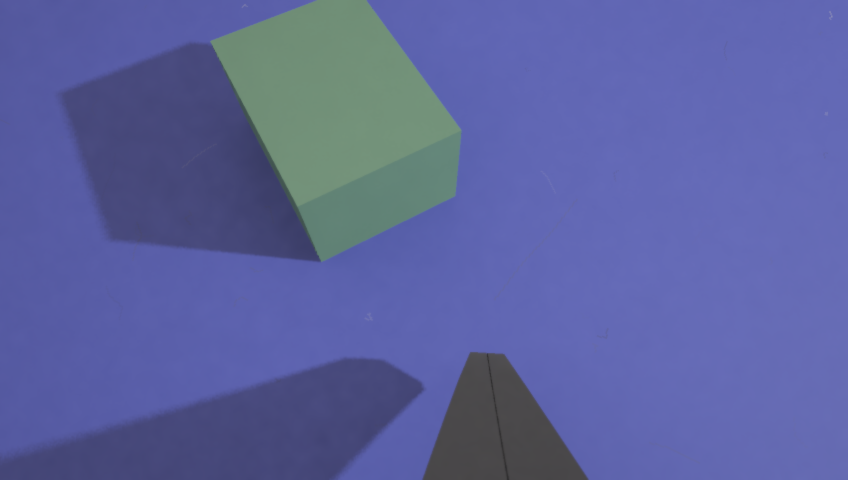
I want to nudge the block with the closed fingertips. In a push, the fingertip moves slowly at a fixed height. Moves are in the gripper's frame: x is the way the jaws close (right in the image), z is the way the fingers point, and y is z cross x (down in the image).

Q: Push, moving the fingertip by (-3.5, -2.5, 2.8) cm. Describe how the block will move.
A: It slides, and turns clockwise by about 10° (seen from above).

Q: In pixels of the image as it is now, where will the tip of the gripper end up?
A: (334, 192)

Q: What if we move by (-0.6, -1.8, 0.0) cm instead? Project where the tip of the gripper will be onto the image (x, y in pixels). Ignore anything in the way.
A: (458, 283)
